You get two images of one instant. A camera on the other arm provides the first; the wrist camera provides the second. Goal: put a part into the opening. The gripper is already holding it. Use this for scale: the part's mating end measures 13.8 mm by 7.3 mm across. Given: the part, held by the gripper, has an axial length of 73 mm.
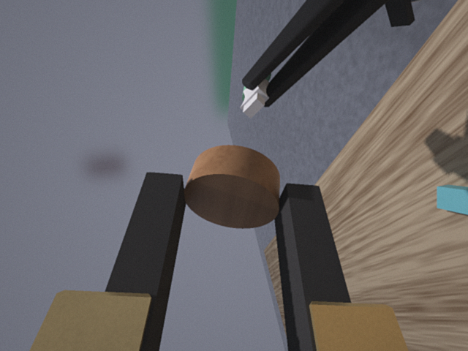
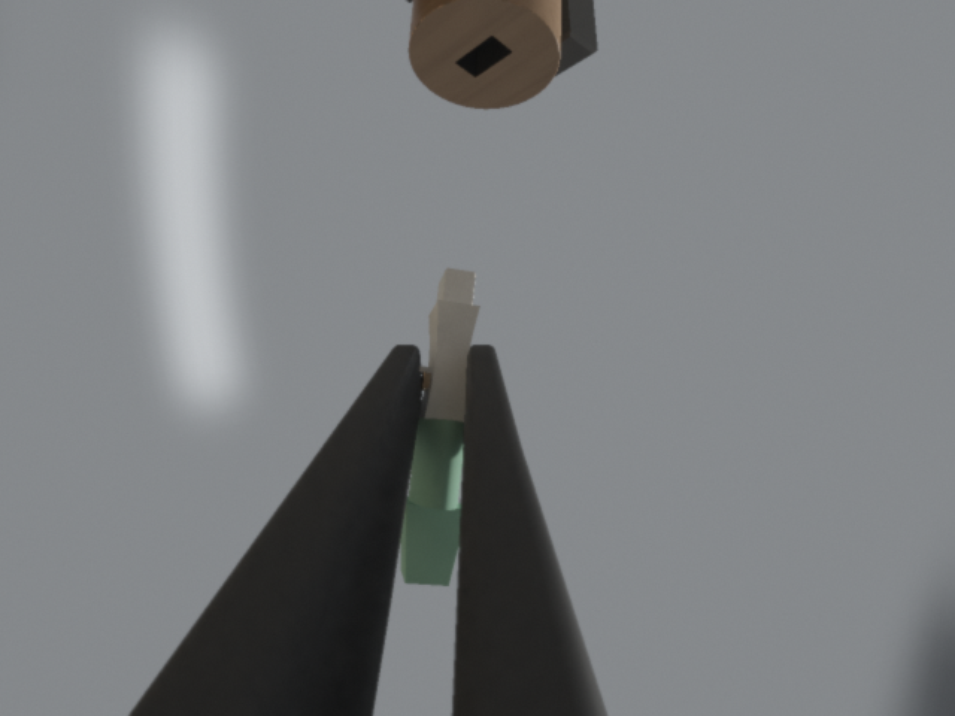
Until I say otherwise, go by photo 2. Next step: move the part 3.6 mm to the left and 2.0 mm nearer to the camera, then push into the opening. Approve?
Not yet. That move goes the wrong way. Tilt the part's rear end 3 degrees to the right and 6 degrees nearer to the camera, pivoting on its tip. Twist it 33 degrees clockwise, as seen from its rear end. Move the part 3.6 mm to the right and 2.0 mm nearer to the camera. Then guide it straight in.
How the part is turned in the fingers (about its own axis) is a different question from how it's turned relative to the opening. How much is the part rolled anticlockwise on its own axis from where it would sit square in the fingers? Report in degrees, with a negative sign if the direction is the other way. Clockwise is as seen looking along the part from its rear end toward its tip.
-11
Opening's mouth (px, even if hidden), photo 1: [238, 176]
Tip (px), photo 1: [253, 108]
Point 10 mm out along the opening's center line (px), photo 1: [241, 161]
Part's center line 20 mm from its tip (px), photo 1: [255, 96]
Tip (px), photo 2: [456, 276]
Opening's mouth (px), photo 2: [483, 57]
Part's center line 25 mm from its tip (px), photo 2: [445, 375]
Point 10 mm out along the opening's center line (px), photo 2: [481, 88]
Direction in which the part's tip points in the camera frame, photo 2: [0.10, -0.99, 0.14]
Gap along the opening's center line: 63.5 mm
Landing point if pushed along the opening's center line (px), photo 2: [470, 61]
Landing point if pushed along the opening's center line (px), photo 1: [239, 182]
